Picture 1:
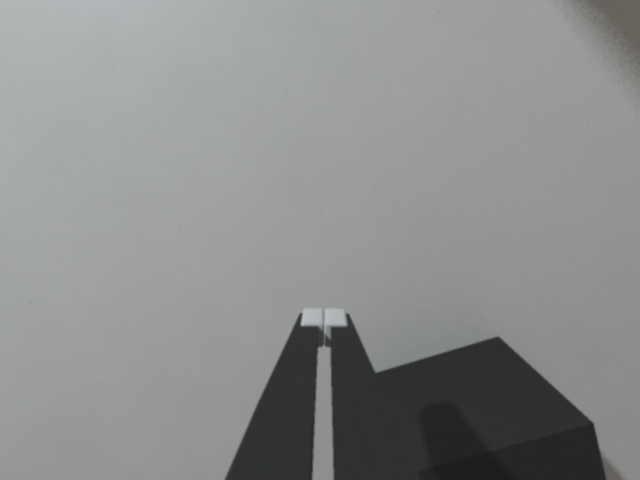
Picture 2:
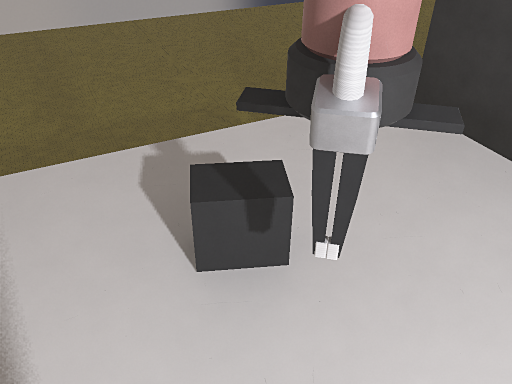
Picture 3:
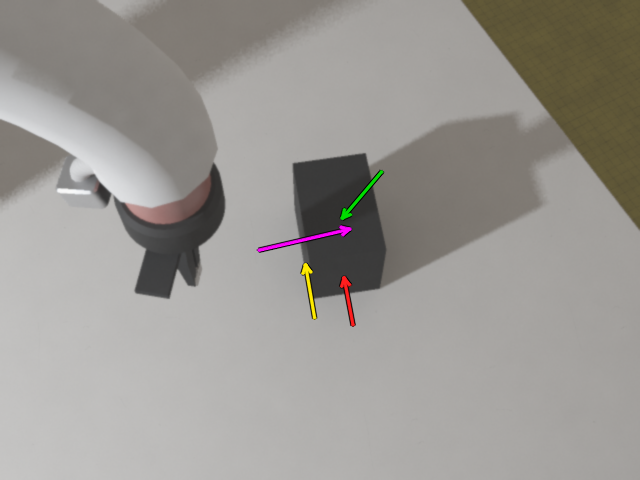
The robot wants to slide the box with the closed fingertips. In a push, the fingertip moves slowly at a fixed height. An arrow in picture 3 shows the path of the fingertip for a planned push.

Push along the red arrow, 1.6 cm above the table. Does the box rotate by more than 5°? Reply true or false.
false
